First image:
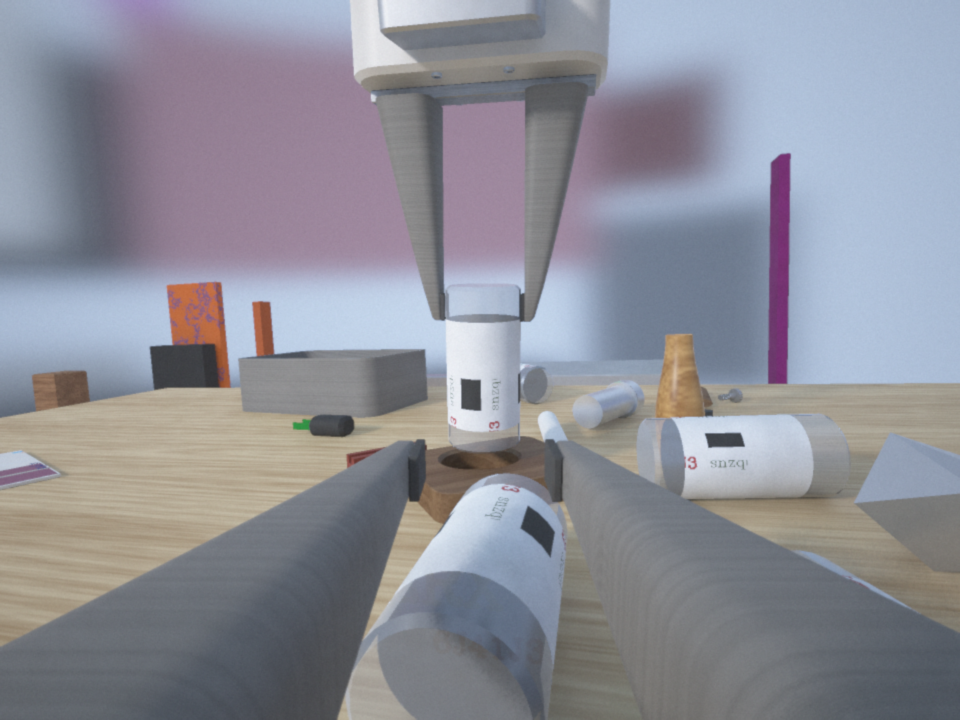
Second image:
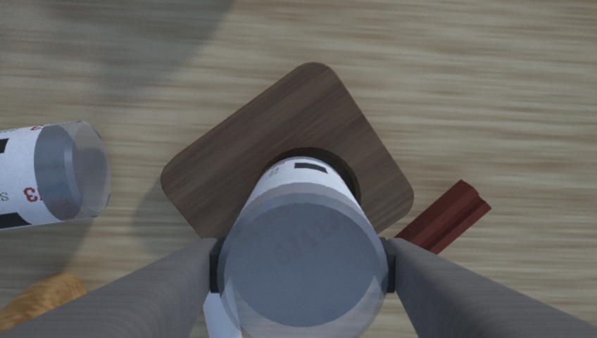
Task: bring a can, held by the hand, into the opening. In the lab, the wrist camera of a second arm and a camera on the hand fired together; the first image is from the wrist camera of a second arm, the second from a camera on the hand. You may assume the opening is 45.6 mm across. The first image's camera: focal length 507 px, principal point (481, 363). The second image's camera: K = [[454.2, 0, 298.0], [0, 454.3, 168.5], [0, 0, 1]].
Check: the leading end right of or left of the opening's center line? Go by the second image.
Left

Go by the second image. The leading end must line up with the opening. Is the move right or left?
Right

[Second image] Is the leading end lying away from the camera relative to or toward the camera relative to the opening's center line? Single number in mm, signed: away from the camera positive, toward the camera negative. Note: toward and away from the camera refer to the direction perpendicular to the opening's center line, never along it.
-2

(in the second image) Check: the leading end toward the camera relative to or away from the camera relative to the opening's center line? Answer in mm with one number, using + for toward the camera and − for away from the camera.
2

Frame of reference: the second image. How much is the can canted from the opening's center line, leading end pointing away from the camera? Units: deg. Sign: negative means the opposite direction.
7

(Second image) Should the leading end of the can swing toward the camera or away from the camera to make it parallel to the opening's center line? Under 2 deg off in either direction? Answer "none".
Toward

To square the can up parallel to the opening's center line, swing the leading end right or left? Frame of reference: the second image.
Left

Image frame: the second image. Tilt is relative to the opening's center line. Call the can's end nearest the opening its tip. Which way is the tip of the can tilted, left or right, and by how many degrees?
Right, 2 degrees
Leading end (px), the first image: (484, 441)
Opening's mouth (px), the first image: (479, 456)
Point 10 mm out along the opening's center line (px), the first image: (479, 440)
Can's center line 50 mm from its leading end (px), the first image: (483, 357)
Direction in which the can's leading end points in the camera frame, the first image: [0.01, 0.98, 0.21]
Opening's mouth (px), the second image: (307, 200)
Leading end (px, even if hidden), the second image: (300, 203)
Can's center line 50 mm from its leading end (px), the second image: (301, 234)
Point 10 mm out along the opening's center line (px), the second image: (308, 207)
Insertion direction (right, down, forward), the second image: [-0.05, -0.23, 0.97]
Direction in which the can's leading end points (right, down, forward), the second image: [0.00, -0.13, 0.99]
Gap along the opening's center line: 9 mm
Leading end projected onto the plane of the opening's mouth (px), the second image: (299, 197)
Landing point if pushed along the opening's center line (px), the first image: (484, 457)
